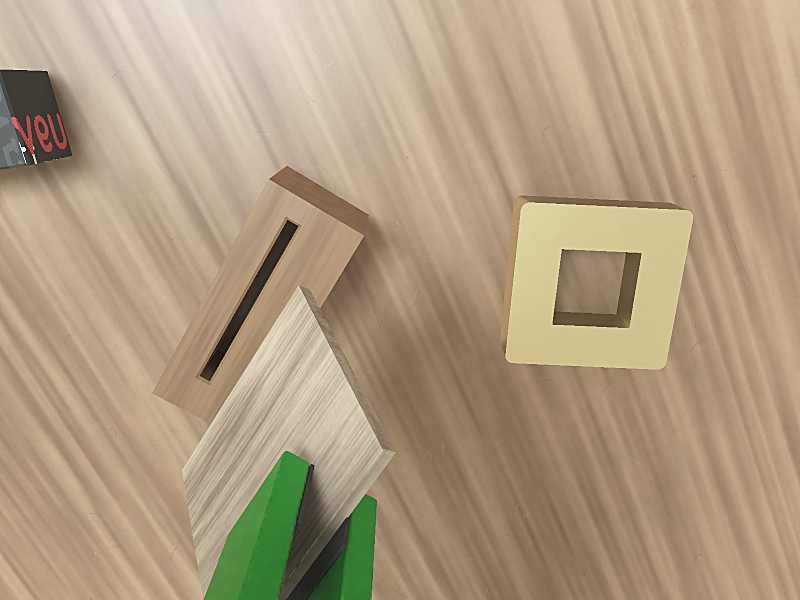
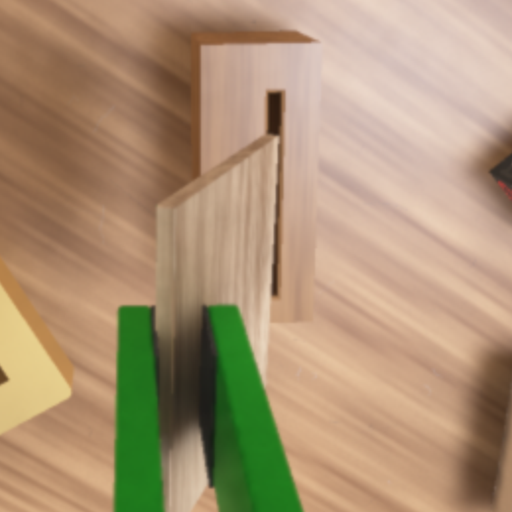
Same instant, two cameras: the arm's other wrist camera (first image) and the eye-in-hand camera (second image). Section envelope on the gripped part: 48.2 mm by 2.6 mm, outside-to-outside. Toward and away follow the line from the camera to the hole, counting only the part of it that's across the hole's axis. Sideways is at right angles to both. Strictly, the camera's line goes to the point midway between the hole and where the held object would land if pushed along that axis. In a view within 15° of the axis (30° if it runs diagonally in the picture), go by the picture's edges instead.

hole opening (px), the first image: [246, 304]
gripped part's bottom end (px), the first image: [243, 383]
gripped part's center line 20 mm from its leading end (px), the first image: [264, 451]
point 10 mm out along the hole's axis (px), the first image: [237, 317]
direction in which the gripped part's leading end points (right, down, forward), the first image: [-0.37, -0.51, 0.78]
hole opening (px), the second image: [273, 198]
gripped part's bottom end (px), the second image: [265, 265]
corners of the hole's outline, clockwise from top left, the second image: [268, 92], [282, 92], [277, 297], [264, 298]
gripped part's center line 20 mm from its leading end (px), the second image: [228, 308]
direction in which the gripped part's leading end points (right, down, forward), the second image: [0.41, -0.22, 0.89]
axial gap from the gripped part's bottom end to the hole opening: 38.1 mm
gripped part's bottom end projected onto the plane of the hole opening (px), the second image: [236, 201]
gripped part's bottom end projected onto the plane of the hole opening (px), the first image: [276, 319]

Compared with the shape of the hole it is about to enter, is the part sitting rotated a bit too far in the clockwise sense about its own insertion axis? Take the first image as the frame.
Yes

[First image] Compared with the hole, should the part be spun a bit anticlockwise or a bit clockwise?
anticlockwise

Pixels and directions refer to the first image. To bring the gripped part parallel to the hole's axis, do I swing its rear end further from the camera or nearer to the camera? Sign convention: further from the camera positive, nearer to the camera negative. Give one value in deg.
-1

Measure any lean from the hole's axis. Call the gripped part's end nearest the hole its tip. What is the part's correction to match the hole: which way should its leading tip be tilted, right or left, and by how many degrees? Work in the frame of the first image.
Right, 26 degrees

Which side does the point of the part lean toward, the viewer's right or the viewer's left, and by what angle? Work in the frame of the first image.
The viewer's left, 26°
